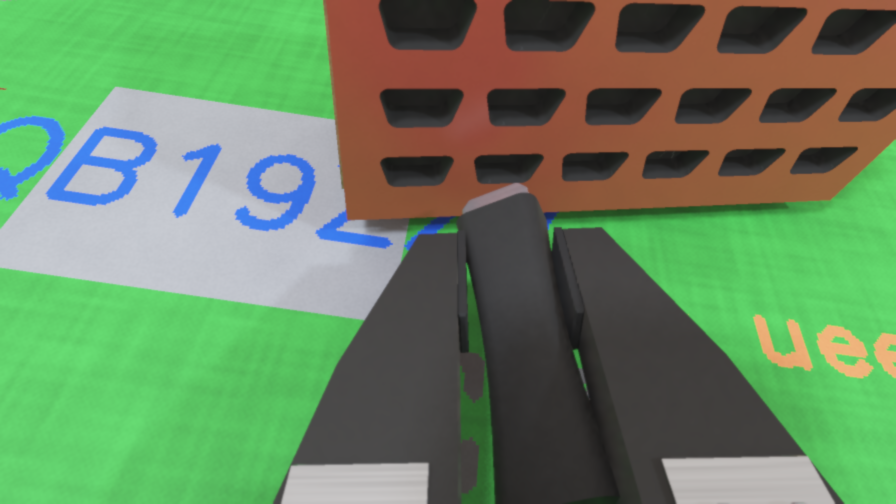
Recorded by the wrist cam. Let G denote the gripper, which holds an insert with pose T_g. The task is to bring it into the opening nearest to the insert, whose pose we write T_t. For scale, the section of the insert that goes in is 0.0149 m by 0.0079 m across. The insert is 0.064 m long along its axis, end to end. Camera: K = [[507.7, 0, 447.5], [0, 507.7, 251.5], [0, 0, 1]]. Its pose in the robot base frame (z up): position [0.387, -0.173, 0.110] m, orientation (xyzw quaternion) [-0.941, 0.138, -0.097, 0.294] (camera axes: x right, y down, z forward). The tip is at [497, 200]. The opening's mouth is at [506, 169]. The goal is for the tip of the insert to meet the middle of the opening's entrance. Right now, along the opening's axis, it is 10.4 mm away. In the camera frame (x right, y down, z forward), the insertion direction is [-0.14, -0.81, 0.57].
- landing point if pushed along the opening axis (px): [488, 167]
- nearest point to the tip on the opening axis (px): [516, 202]
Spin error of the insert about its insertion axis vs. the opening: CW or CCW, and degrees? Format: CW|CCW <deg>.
CCW 29
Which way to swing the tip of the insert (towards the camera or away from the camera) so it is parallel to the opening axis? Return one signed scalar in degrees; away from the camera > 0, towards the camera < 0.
-6
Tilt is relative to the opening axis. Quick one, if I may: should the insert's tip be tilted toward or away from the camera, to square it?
Toward
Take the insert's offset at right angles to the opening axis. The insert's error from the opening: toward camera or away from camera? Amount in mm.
Toward camera, 2.4 mm.
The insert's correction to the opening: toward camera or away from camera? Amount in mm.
Away from camera, 2.4 mm.
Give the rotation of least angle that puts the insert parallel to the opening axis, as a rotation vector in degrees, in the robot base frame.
[5, -1, 3]
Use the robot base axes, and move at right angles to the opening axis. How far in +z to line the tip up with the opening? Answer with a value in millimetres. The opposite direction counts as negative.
-0.9
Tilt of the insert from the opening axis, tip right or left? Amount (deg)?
right, 1°
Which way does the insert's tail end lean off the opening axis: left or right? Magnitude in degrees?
left, 1°
